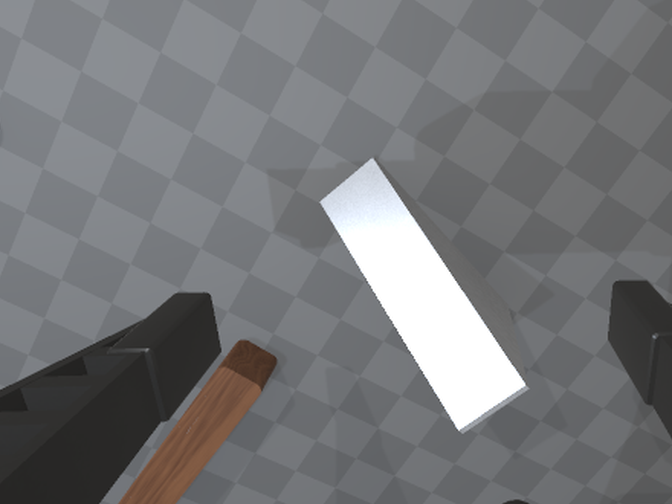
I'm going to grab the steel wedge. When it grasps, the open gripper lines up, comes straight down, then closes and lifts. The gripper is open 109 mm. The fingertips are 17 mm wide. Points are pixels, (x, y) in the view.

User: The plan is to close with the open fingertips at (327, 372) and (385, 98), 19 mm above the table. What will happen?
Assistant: It slips out as the fingers close.
